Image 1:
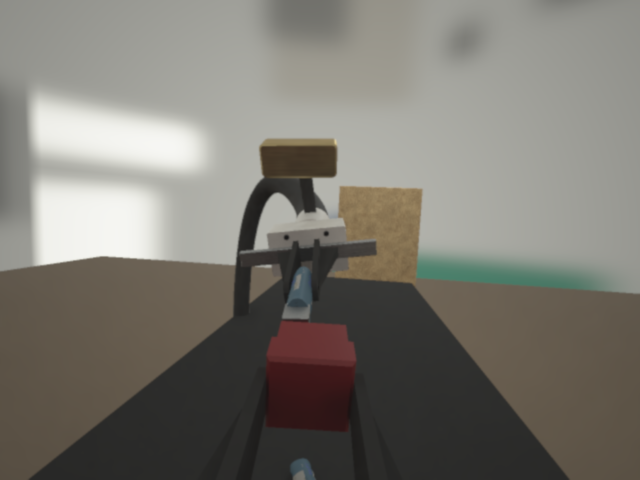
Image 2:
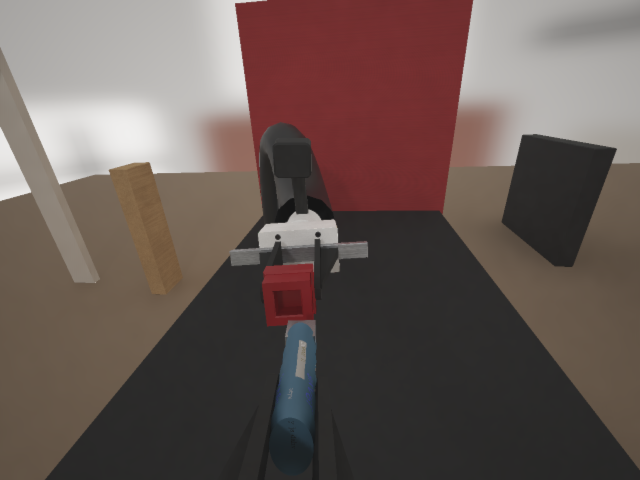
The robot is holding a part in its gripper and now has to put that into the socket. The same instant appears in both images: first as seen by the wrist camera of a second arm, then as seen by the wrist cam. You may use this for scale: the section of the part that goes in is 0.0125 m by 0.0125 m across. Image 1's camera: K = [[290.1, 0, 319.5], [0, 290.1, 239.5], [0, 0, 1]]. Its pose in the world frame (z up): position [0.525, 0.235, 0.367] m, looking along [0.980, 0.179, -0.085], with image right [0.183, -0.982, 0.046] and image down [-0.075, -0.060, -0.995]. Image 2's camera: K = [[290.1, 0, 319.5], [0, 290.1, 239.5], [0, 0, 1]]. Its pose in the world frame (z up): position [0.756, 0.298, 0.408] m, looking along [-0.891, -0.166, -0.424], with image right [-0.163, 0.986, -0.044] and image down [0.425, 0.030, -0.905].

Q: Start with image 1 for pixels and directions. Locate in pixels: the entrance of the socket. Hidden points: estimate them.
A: x=311, y=350

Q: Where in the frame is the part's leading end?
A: x=295, y=329

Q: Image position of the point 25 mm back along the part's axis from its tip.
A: x=299, y=304

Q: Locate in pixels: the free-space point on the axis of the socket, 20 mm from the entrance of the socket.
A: x=313, y=323

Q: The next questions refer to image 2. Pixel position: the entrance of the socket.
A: x=287, y=303

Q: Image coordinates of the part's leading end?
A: x=302, y=331

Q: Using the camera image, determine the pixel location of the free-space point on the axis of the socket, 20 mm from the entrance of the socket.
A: x=283, y=323

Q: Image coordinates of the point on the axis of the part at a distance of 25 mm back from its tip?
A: x=298, y=367

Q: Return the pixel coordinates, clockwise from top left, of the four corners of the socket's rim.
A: x=273, y=292, x=300, y=290, x=302, y=315, x=276, y=316

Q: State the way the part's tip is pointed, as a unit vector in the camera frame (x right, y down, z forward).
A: [-0.01, -0.25, 0.97]

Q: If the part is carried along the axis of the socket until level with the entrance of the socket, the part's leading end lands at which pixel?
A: x=304, y=310

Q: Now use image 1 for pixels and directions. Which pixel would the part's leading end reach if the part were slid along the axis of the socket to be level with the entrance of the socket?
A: x=290, y=358

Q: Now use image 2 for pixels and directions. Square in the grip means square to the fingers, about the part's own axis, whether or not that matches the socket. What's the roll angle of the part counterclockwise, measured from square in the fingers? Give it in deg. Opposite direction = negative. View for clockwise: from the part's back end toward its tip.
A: 6.9

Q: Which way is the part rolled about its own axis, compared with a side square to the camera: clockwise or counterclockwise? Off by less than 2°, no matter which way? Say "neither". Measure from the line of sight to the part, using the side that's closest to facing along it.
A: Counterclockwise

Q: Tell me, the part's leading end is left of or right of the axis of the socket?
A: Right

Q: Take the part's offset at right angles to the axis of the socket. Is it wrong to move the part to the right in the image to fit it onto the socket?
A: Yes

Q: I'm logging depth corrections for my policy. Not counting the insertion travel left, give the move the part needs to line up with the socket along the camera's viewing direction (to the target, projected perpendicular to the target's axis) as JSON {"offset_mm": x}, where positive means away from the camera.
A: {"offset_mm": -2.3}

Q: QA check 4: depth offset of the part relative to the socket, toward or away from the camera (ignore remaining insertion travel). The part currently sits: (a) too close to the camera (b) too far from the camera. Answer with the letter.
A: b

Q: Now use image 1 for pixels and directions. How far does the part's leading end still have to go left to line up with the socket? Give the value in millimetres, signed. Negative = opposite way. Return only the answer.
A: -8.2
